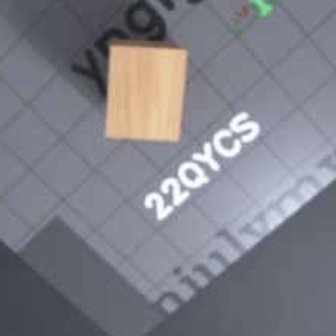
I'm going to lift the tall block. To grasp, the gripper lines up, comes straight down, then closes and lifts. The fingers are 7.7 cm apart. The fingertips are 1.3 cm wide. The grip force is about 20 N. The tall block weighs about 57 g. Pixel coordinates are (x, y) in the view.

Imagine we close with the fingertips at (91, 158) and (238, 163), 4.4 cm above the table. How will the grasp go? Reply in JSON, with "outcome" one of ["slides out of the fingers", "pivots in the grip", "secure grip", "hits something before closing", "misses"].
{"outcome": "misses"}
